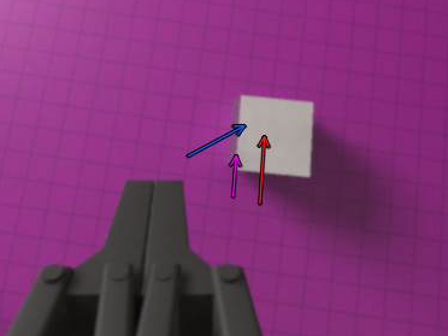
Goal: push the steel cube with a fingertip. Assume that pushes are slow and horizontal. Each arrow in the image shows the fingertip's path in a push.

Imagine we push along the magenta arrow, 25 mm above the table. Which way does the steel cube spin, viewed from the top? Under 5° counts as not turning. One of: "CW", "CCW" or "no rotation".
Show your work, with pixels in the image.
The push goes from (233, 196) to (236, 155).
In the image, it goes mostly up.
The center of mass is at (267, 135).
The push's line passes left of the center of mass.
Pushing up, left of the center of mass, turns it clockwise.
Answer: CW
